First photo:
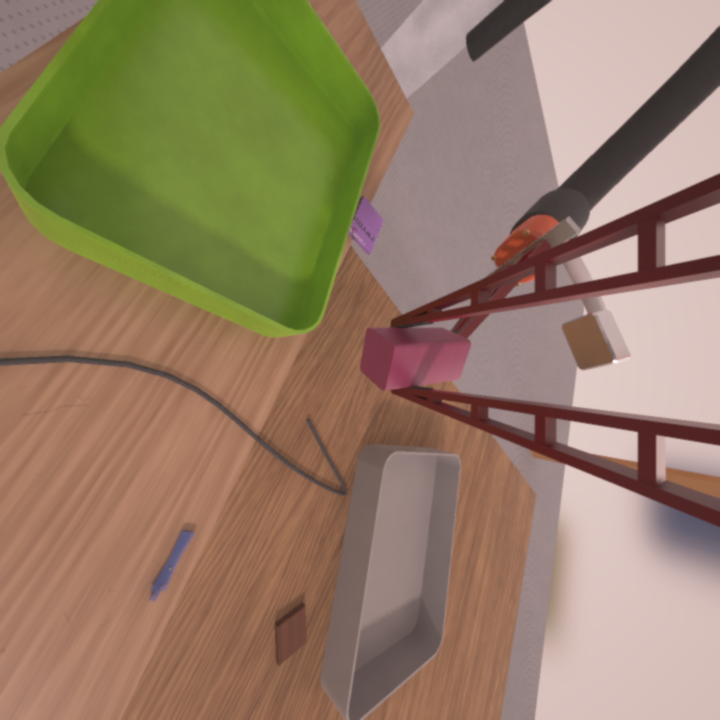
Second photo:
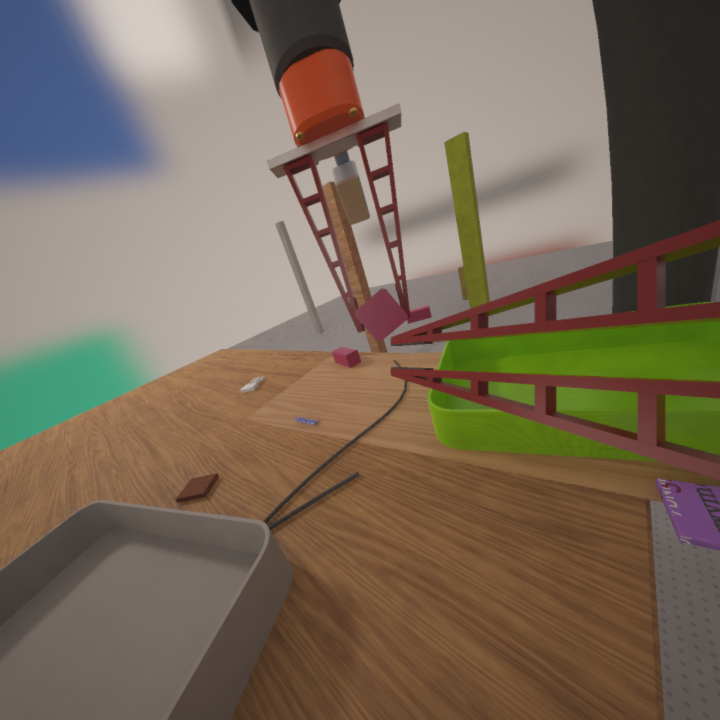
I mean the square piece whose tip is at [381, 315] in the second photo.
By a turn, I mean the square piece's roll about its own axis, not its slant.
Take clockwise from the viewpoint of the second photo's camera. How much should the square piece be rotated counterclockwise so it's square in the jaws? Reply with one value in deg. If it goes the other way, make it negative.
-24
